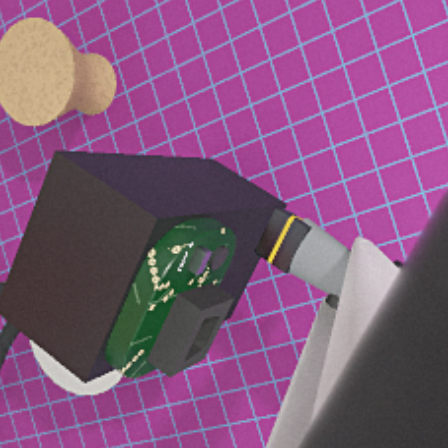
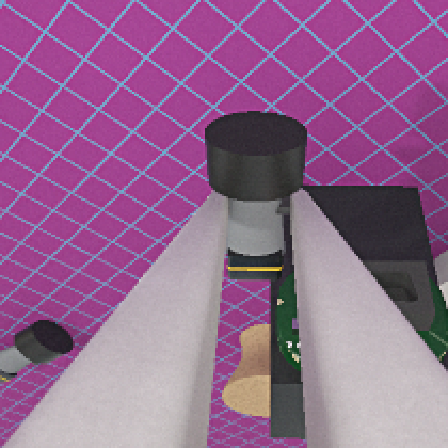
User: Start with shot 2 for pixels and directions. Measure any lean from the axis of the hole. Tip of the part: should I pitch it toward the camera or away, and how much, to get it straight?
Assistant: Toward, 2°
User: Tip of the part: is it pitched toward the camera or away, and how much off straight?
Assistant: Away, 2°
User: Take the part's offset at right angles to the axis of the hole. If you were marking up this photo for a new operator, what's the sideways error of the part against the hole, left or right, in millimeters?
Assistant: Left, 33.2 mm
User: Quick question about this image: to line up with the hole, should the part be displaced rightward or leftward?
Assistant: It should be displaced rightward.
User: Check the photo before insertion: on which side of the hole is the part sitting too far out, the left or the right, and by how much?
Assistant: The left, 33.2 mm
